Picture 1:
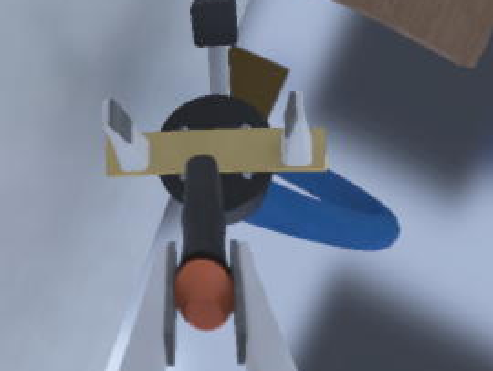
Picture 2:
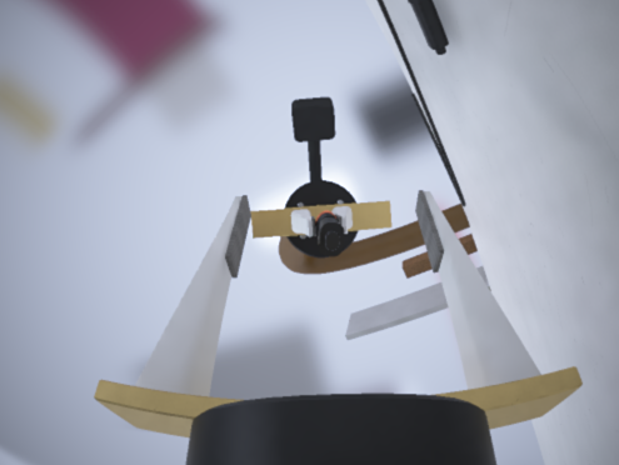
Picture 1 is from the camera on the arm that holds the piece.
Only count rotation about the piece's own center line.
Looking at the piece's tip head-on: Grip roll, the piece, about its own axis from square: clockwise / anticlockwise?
clockwise
